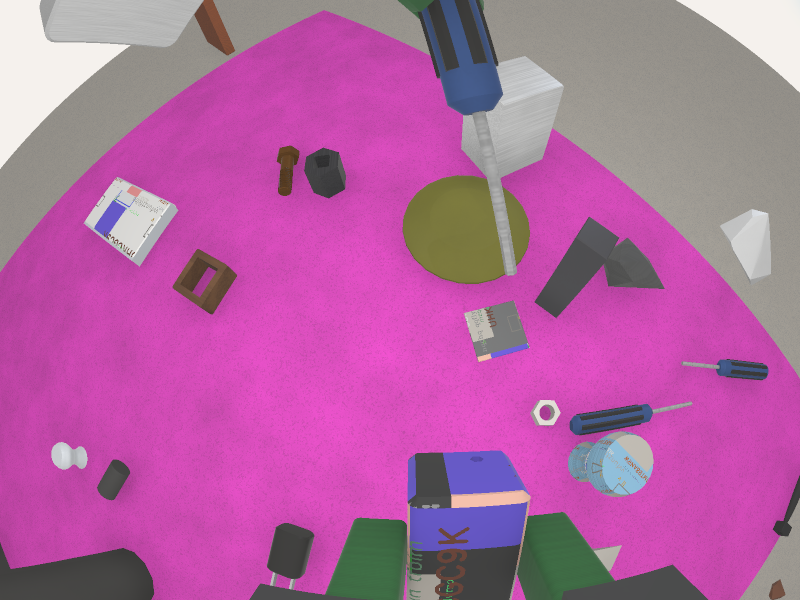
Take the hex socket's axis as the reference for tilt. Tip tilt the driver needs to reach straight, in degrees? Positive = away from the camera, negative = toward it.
-21°
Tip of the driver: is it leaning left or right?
Right.
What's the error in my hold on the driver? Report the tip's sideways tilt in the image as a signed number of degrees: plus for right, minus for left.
9°
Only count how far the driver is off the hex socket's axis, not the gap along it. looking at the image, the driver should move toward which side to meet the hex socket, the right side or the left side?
the left side
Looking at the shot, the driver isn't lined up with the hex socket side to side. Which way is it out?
Right
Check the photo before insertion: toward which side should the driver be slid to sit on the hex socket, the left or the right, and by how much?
The left, 7.0 mm
